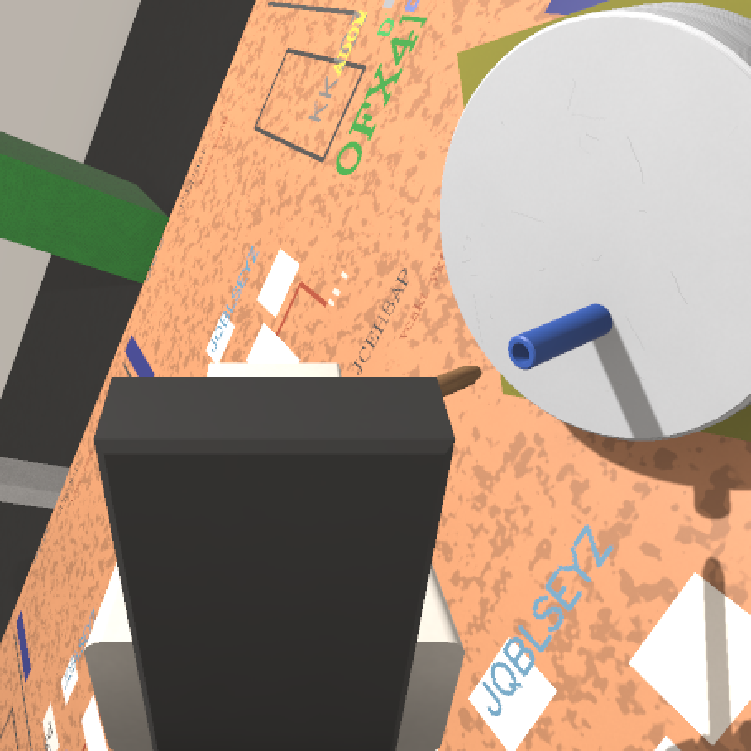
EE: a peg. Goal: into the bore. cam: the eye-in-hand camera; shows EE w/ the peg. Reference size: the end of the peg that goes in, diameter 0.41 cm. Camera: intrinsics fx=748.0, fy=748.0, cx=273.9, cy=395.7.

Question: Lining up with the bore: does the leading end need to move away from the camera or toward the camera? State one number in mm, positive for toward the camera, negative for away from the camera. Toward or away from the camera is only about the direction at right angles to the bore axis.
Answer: 1
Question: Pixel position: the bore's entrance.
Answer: (520, 353)
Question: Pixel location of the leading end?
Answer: (477, 371)
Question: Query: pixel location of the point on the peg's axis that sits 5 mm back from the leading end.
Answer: (458, 379)
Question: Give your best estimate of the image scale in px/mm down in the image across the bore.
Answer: 5.0
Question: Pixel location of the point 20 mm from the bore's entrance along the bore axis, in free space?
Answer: (447, 385)
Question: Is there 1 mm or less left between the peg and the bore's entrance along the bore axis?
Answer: no
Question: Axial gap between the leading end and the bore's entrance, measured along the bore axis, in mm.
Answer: 12 mm
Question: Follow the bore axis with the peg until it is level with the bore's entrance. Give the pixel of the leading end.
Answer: (518, 353)
